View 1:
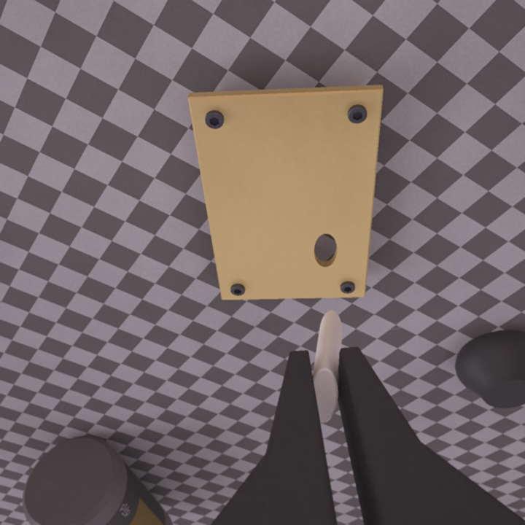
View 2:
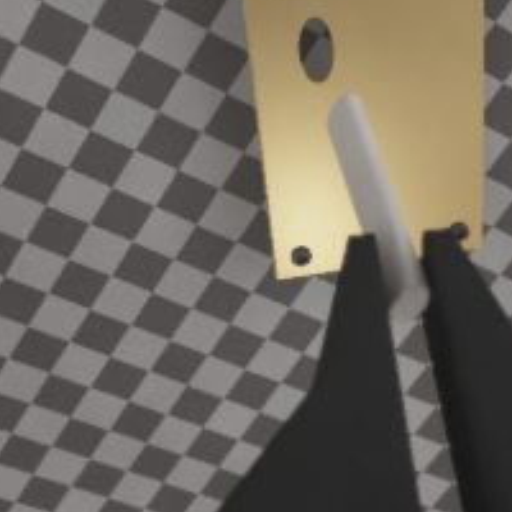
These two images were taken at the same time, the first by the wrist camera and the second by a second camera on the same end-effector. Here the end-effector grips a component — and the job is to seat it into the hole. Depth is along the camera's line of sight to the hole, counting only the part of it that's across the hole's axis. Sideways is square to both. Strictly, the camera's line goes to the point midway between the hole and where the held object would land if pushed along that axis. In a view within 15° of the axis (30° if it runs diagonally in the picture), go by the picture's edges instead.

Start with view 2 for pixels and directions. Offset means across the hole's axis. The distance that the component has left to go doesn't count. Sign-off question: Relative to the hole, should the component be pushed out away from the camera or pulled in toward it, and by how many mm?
Out away from the camera, 0.7 mm

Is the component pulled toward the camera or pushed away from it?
pulled

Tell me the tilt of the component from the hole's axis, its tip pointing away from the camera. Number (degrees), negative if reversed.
-29.5

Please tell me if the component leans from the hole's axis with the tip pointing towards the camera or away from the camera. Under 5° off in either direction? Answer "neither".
Towards

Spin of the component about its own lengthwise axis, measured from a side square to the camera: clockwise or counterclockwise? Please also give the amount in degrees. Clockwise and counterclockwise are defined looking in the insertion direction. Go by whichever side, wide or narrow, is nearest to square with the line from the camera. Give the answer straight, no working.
Clockwise, 15.6°

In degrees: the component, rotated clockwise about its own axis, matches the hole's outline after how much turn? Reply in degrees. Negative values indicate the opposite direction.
-1.9

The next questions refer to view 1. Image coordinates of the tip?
[330, 332]

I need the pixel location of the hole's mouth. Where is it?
[325, 250]

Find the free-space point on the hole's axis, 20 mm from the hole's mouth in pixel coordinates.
[329, 305]

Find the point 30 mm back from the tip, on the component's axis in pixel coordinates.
[324, 391]

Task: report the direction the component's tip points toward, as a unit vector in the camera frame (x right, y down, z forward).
[0.15, -0.29, 0.95]

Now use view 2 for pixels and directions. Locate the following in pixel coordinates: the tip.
[343, 115]

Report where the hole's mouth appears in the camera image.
[316, 50]

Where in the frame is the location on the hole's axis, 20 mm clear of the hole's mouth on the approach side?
[335, 97]

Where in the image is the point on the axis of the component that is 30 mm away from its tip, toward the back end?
[405, 293]

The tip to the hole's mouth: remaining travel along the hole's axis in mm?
28.2 mm

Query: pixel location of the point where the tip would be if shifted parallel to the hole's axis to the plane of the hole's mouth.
[315, 47]

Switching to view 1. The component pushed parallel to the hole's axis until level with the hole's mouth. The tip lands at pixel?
[325, 252]

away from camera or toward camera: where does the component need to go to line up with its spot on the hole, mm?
toward camera, 0.8 mm

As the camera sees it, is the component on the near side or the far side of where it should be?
the far side
